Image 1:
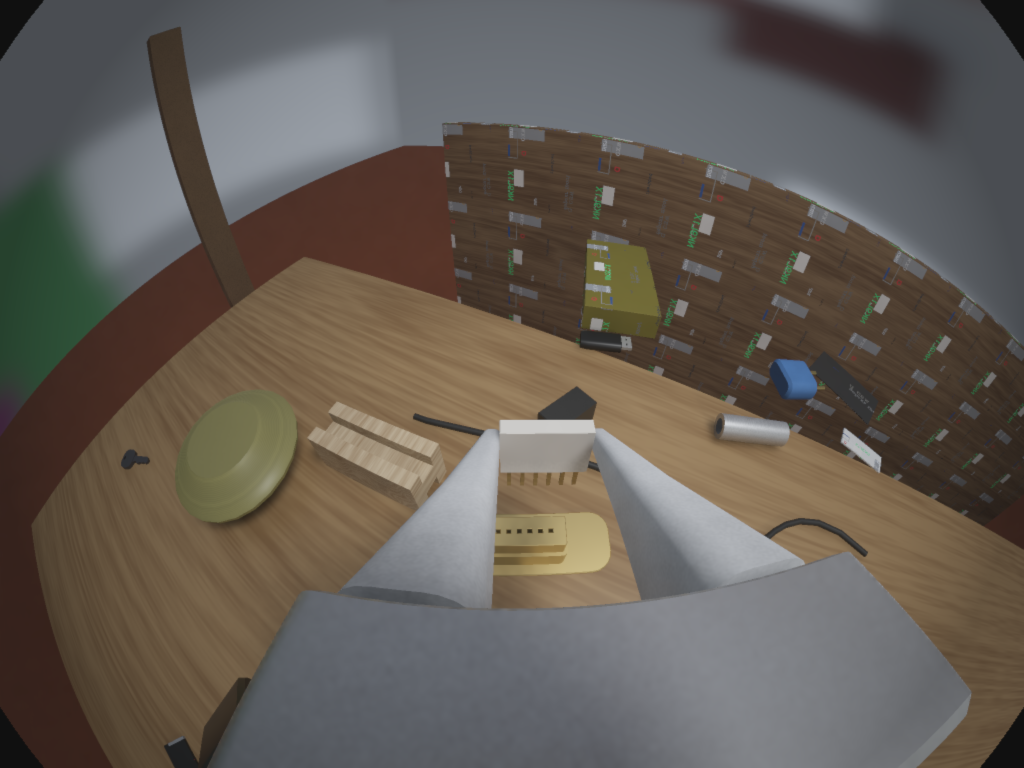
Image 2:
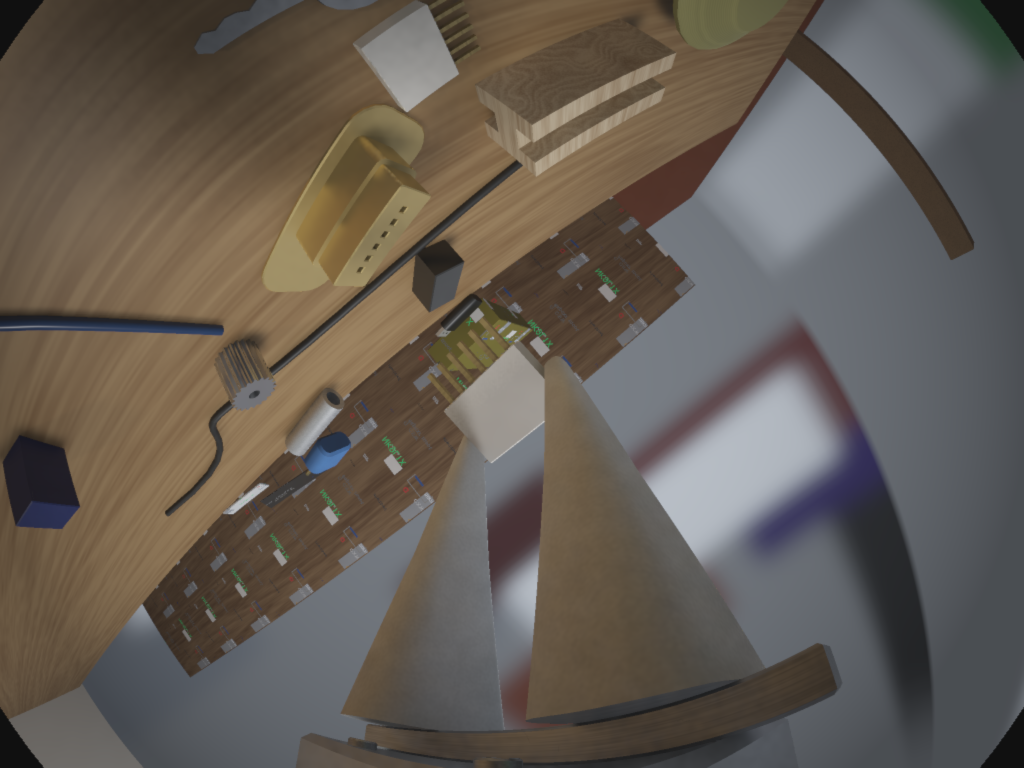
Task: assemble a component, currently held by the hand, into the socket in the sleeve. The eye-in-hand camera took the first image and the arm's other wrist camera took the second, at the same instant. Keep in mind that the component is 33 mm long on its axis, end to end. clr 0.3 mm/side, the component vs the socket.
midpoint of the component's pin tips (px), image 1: (541, 483)
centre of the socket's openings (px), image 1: (524, 530)
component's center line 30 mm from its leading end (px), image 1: (546, 433)
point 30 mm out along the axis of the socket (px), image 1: (526, 506)
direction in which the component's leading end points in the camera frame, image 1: [0.00, 0.76, 0.65]
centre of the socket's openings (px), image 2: (380, 240)
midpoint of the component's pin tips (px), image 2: (453, 348)
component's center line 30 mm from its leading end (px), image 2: (521, 423)
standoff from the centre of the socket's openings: 42.1 mm
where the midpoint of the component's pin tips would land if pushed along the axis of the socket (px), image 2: (380, 254)
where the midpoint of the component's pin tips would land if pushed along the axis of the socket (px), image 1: (535, 522)
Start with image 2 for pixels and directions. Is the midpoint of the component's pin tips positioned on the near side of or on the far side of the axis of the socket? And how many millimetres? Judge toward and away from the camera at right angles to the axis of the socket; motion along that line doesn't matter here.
far side, 6.4 mm
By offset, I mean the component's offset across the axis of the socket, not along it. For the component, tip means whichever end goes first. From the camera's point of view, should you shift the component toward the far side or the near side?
The near side
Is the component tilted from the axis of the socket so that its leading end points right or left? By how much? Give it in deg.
left, 3°
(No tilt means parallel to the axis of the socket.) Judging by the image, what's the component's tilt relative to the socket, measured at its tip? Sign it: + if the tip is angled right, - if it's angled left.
-3°
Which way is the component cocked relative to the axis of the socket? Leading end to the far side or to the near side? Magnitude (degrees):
near side, 6°
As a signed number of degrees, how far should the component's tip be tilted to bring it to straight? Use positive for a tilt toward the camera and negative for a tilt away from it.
-6°
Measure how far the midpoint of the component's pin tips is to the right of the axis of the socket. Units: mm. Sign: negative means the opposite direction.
-2.9
